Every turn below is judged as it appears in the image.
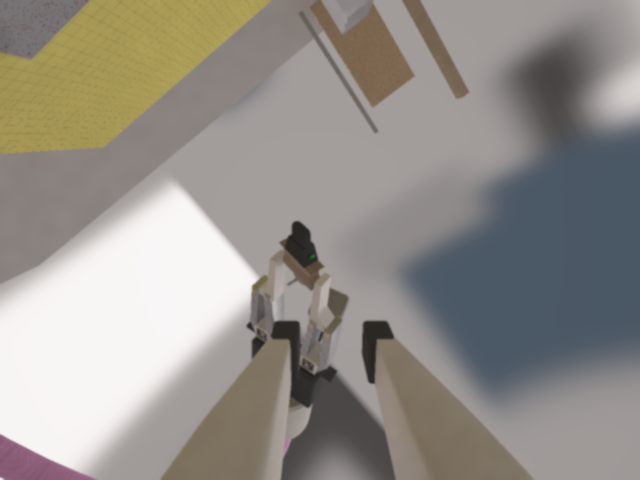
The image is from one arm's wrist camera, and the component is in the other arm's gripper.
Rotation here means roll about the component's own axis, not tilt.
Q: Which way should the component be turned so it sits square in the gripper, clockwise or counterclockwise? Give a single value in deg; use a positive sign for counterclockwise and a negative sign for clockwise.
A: 18

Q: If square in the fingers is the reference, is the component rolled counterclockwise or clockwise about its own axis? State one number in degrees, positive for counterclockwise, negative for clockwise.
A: -18
